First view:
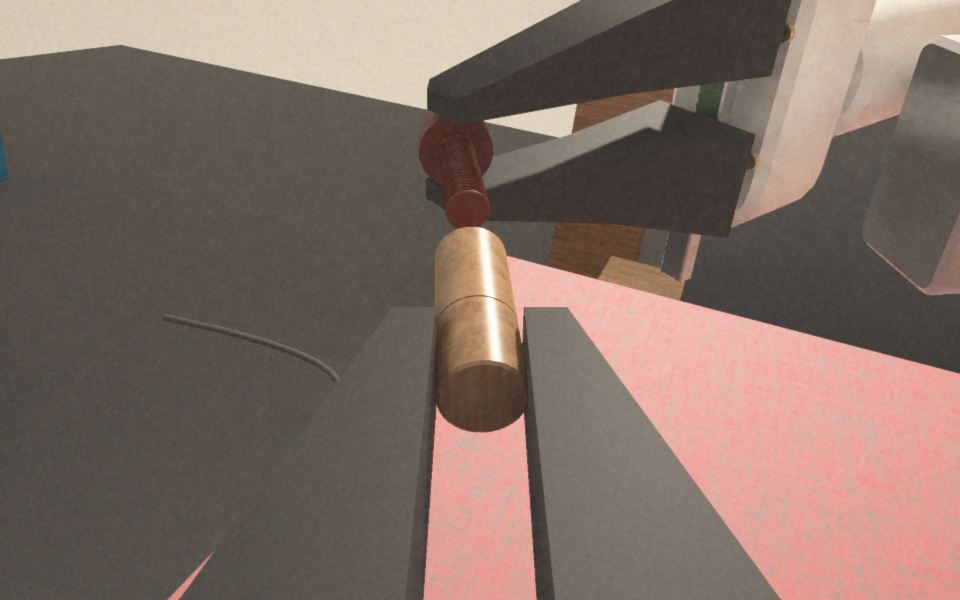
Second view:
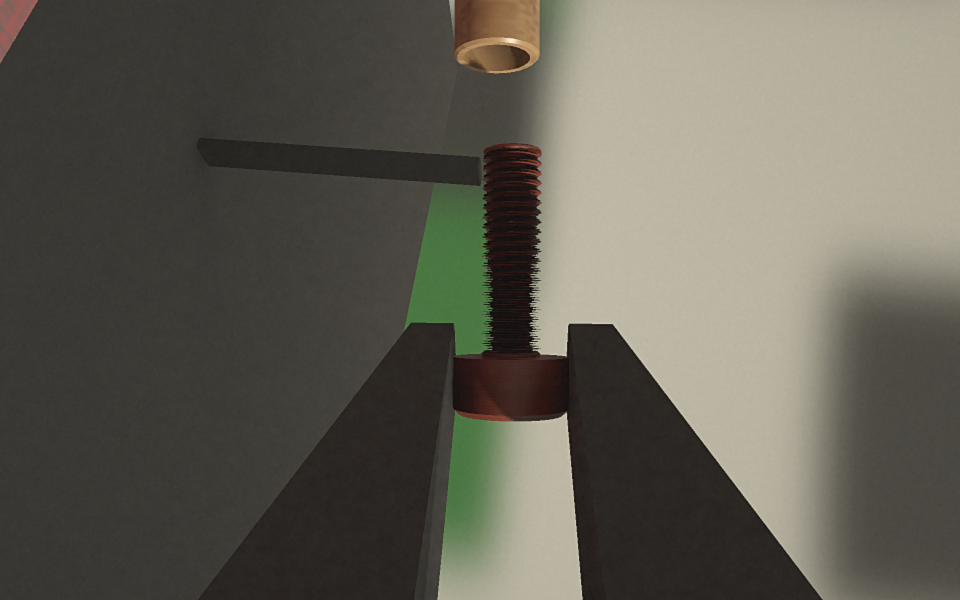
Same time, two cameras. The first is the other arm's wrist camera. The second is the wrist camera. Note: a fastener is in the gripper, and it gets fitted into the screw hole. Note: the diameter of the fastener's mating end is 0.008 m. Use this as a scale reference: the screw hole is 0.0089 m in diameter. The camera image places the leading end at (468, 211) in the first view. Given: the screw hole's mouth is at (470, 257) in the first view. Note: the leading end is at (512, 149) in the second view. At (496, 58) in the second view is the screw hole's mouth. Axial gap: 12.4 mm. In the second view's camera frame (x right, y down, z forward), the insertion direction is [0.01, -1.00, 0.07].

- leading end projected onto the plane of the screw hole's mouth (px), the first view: (471, 245)
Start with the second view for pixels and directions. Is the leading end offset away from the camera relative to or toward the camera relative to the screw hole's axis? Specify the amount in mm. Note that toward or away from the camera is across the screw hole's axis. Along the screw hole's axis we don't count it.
0.0 mm
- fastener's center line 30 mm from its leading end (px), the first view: (455, 147)
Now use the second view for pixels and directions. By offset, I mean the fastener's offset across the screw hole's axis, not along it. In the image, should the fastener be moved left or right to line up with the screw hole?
Left
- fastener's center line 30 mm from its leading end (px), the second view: (510, 376)
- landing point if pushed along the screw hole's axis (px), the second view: (512, 58)
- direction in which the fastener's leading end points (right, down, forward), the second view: [0.01, -1.00, 0.02]
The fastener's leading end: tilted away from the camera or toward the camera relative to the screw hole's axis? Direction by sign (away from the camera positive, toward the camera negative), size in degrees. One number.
-3
